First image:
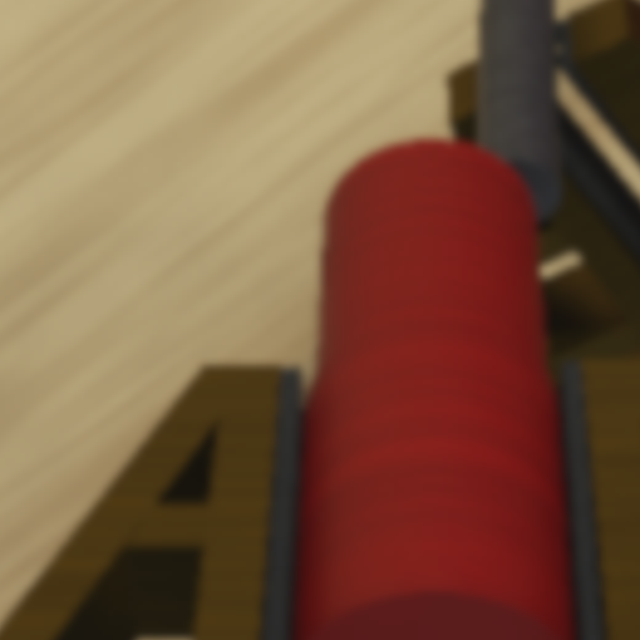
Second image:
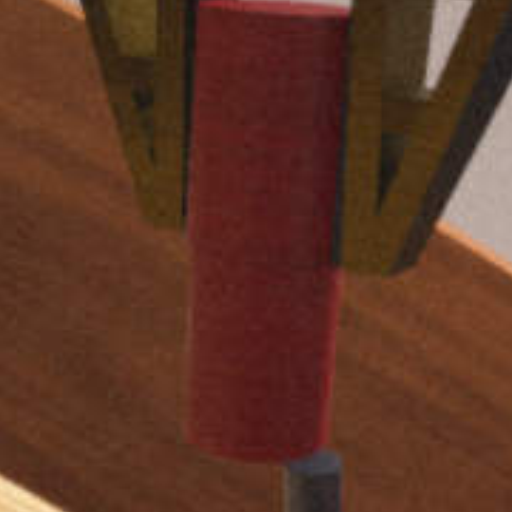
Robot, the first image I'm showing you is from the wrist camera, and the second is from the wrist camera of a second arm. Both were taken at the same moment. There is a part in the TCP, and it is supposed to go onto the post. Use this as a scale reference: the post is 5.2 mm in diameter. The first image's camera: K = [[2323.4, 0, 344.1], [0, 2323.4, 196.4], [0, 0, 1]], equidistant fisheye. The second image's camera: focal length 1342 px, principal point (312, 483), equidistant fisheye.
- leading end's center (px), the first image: (429, 223)
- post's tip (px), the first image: (519, 193)
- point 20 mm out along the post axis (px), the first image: (520, 431)
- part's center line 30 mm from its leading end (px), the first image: (433, 573)
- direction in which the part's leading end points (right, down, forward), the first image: [0.02, -0.58, 0.81]
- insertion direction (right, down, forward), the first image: [0.05, -0.65, 0.76]
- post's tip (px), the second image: (312, 461)
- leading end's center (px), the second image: (255, 436)
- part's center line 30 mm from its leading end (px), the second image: (277, 103)
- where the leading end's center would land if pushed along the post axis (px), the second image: (255, 452)
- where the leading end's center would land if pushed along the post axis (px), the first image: (430, 206)
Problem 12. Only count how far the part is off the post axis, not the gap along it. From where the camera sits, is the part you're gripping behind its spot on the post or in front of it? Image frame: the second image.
Behind
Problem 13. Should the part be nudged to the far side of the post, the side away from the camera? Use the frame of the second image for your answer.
No
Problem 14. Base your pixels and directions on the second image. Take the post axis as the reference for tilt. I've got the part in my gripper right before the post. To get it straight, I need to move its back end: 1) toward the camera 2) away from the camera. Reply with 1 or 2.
1
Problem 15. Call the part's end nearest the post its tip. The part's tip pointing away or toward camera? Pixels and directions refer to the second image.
toward
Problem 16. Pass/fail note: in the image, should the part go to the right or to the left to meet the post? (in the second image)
To the right
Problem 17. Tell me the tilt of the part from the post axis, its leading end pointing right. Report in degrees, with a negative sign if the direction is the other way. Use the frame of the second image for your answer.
-4
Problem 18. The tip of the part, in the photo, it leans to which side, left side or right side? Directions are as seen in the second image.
left
